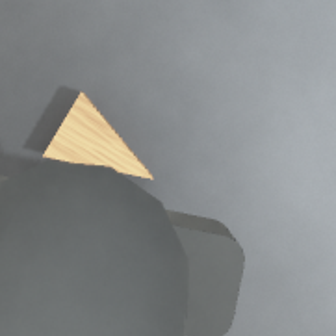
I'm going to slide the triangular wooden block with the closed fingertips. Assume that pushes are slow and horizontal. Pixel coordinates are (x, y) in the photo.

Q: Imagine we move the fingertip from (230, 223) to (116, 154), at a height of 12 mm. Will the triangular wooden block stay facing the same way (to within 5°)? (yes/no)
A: yes
